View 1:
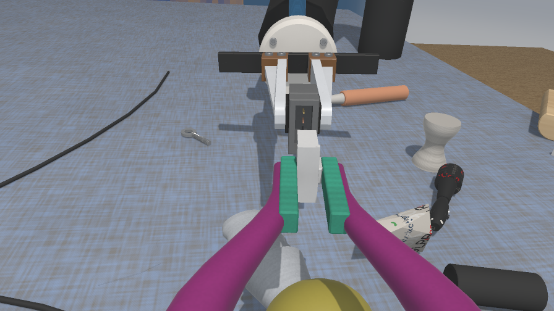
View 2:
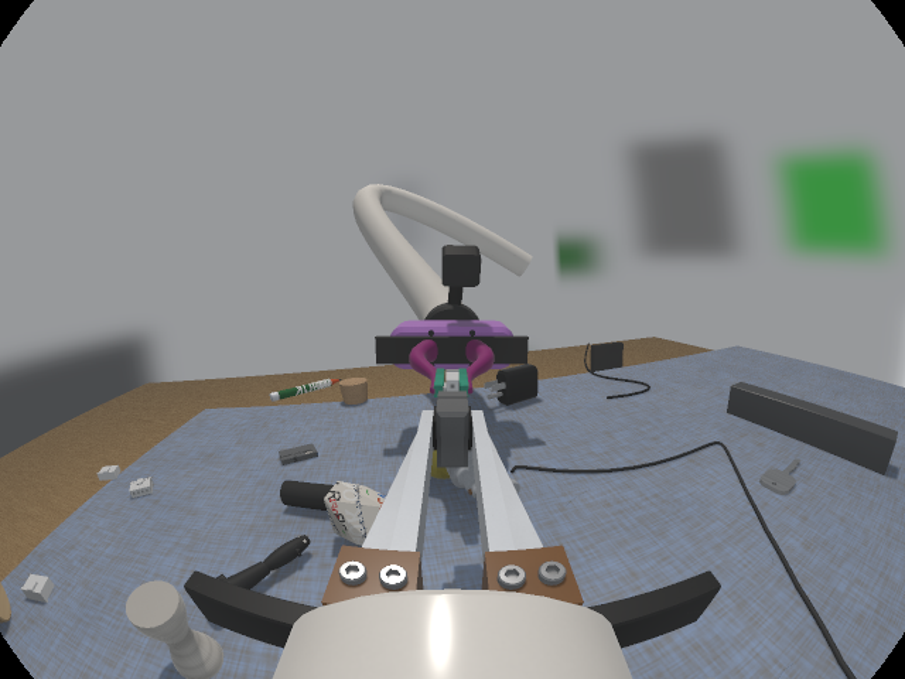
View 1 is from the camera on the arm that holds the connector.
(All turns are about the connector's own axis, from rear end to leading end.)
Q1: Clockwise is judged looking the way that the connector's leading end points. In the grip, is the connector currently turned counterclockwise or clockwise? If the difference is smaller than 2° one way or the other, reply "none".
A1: none
